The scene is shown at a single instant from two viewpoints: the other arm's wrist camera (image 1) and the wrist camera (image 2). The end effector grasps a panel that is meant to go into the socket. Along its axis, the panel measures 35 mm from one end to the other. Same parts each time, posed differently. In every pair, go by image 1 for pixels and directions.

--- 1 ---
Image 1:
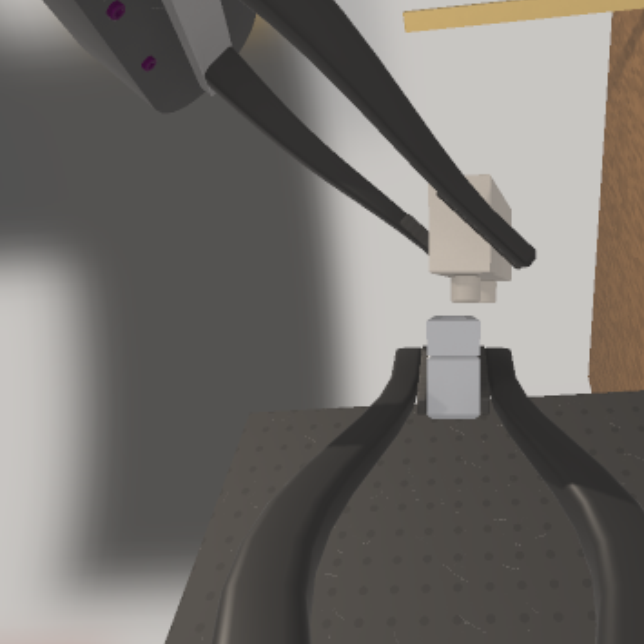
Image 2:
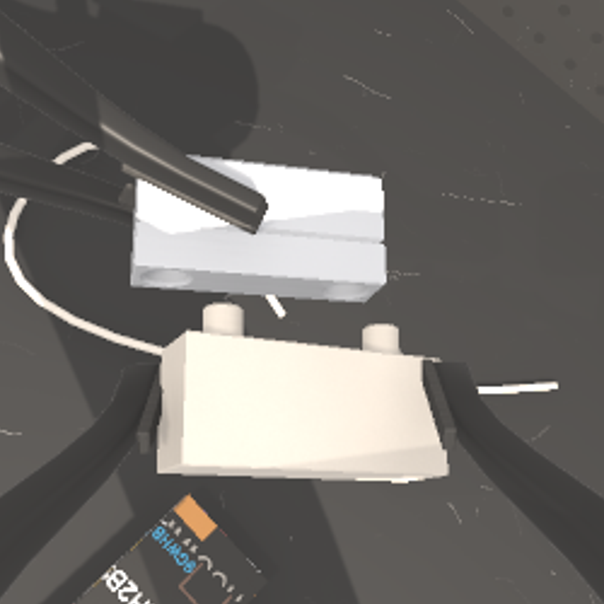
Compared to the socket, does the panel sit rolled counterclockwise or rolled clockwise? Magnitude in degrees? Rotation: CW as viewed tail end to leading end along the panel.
11 deg clockwise
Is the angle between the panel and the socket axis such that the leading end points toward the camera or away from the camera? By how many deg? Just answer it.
0 deg
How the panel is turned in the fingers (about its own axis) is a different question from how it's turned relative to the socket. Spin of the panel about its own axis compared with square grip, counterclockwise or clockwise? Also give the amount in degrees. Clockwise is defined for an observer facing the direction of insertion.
26 deg clockwise
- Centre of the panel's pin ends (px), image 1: (476, 302)
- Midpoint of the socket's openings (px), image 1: (453, 317)
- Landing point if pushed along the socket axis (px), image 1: (476, 316)
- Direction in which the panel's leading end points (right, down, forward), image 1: [0.00, 1.00, 0.04]

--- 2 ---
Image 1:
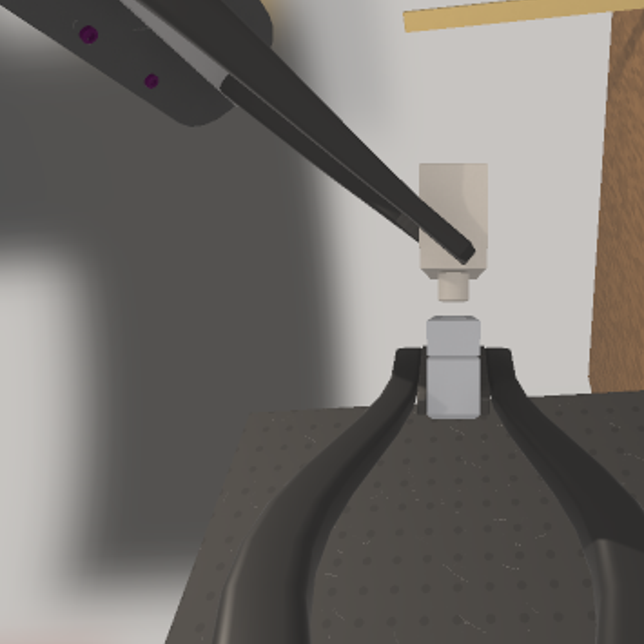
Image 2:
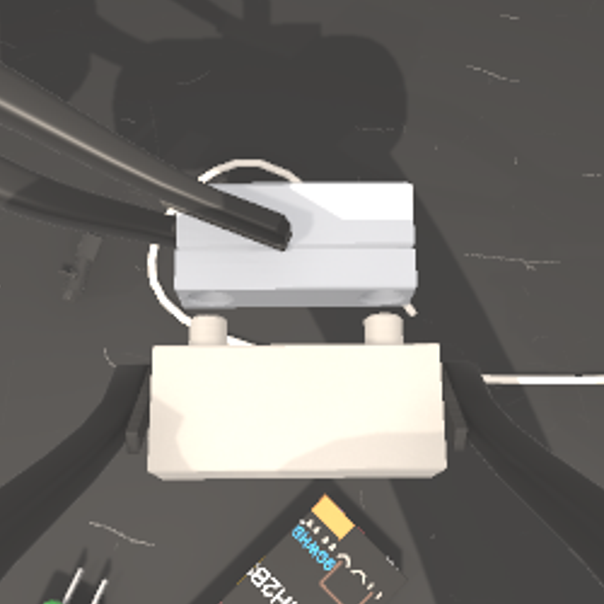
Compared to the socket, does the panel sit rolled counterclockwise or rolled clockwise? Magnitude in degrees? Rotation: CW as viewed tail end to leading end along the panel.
0 deg
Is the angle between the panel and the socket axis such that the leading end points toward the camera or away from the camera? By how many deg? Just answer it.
0 deg
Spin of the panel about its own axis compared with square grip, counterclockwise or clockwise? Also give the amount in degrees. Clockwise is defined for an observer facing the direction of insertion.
0 deg
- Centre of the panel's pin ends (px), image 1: (453, 301)
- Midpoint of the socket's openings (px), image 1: (453, 317)
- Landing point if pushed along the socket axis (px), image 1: (453, 317)
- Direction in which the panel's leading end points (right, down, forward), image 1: [0.00, 1.00, 0.04]
